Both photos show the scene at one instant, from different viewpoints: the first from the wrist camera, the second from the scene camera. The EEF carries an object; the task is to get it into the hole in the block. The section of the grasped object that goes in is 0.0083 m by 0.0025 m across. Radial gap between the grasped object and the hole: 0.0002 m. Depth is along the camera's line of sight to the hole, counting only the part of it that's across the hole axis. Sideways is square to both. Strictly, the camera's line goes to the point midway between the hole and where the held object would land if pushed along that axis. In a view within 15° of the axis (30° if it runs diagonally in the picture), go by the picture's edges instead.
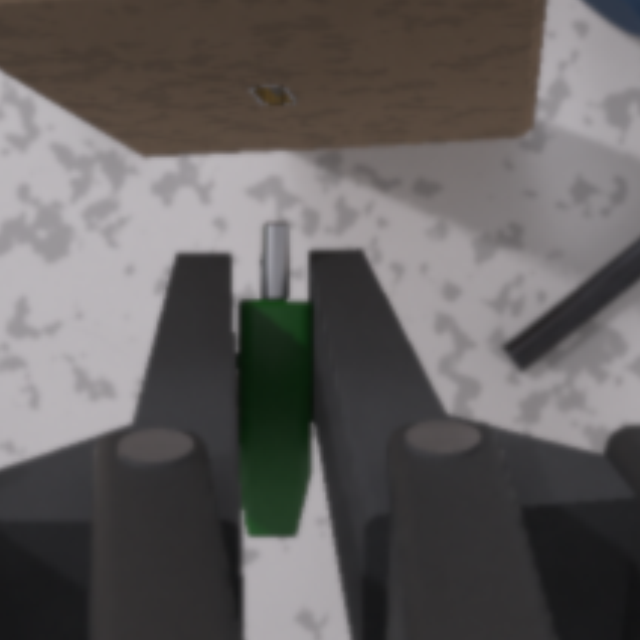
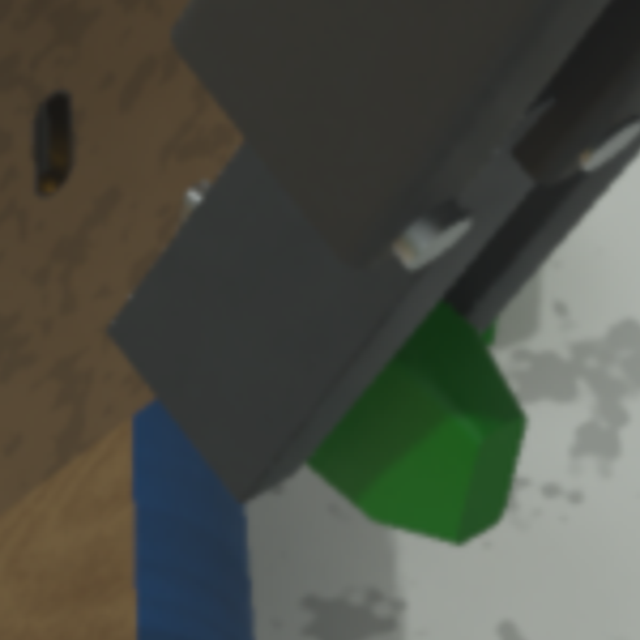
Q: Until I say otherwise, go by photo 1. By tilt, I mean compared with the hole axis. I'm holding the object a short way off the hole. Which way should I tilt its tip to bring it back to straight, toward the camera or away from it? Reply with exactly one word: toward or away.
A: away
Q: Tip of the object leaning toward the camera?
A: Yes
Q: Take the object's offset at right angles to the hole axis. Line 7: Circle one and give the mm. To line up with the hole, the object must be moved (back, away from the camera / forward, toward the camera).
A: Back, away from the camera, 1.1 mm
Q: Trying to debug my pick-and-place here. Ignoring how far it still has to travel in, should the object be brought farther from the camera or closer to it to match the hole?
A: Farther
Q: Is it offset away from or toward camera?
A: Toward
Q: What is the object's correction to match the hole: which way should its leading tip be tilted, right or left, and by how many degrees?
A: Left, 2 degrees
